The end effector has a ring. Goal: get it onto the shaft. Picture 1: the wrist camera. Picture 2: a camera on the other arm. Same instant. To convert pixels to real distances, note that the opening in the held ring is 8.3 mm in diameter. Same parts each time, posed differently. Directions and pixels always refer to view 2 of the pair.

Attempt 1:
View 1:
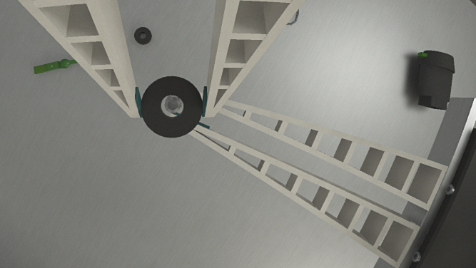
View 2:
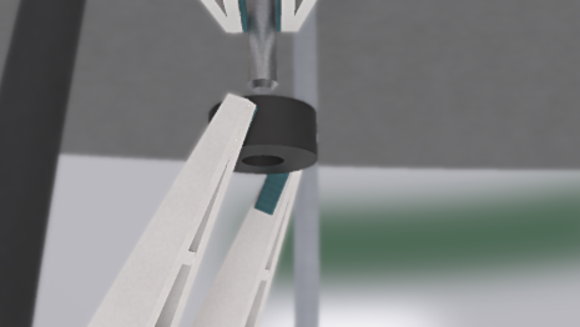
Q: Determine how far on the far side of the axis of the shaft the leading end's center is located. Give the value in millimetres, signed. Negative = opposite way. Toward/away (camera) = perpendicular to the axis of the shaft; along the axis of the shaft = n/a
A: 0.0

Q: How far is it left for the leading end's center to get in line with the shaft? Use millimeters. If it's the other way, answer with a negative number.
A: 0.0

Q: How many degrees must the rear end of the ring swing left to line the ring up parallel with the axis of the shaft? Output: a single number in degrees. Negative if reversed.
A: 0
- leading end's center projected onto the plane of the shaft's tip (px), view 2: (262, 90)

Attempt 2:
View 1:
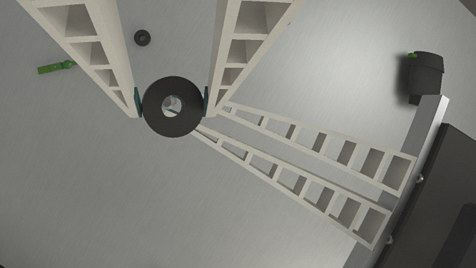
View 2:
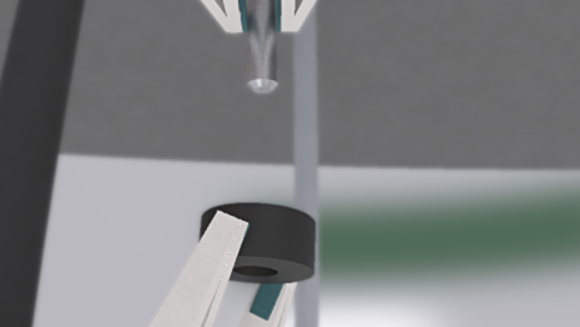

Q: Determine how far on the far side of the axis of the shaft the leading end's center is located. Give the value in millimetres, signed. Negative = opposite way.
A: -2.1

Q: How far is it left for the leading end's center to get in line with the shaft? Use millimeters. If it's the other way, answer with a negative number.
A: -0.9

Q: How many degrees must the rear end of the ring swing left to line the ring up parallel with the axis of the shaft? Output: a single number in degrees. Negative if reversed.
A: -4
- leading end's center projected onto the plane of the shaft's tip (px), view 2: (258, 86)

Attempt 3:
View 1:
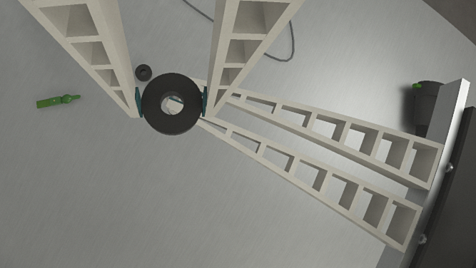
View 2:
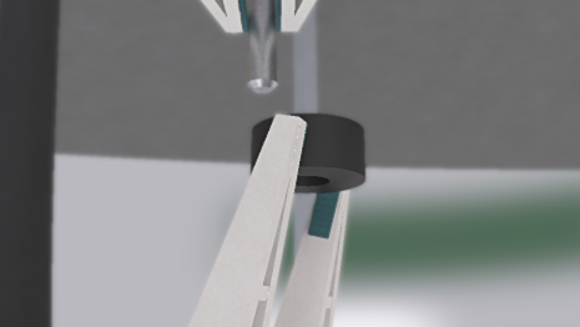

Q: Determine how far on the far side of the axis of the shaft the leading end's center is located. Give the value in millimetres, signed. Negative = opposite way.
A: -4.7

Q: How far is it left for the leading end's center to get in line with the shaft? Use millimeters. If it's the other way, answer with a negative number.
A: 8.8

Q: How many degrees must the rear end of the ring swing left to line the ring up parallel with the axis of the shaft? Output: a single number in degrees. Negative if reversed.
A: -2
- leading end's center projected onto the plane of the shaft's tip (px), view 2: (306, 80)

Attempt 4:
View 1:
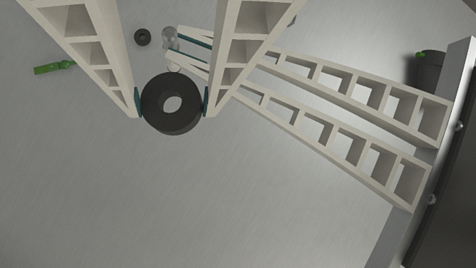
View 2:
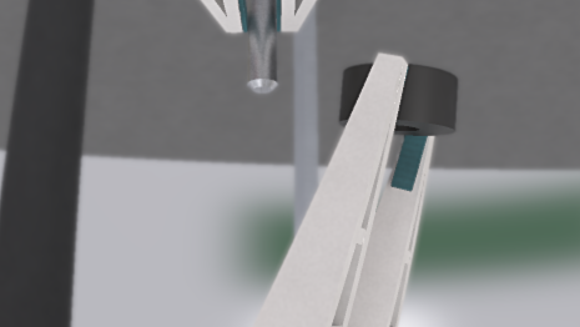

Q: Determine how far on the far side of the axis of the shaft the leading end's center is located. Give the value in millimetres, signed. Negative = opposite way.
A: -10.8

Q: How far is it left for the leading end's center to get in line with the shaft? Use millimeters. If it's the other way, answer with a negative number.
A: 26.7

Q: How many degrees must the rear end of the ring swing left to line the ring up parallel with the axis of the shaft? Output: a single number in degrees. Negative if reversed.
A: -7
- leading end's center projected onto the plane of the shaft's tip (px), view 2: (399, 62)

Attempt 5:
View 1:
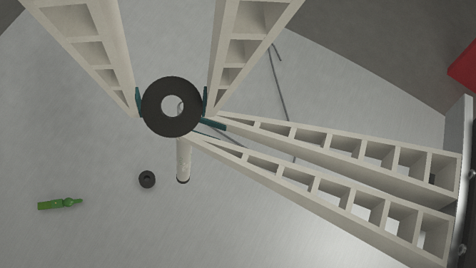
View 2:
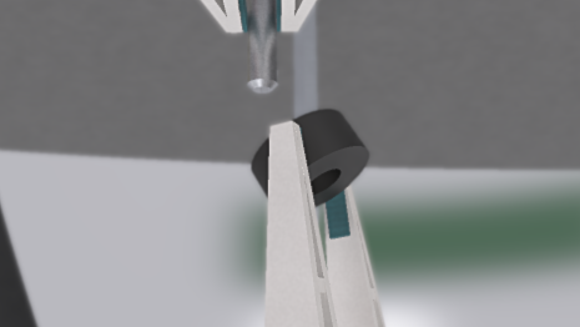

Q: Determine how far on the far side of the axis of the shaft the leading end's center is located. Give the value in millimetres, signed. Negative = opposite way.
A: 2.3

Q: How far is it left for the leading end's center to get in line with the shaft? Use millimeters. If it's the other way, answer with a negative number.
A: 6.9

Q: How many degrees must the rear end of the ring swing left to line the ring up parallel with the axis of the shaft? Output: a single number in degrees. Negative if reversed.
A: 28
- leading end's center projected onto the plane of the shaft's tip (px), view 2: (296, 93)

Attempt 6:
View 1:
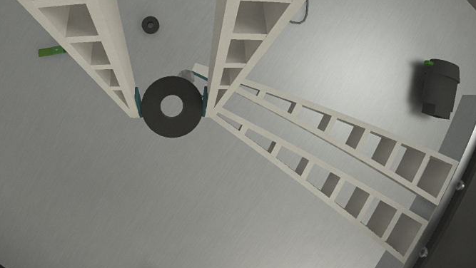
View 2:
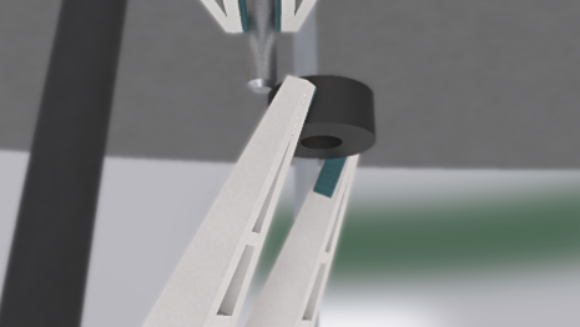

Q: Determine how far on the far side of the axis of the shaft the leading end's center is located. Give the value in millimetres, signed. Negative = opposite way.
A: 0.5

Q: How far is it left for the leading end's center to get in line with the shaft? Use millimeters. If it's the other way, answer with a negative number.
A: 11.7

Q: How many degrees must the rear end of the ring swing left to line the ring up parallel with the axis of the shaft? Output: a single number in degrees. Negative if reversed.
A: -1
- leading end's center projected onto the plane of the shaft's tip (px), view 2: (320, 89)
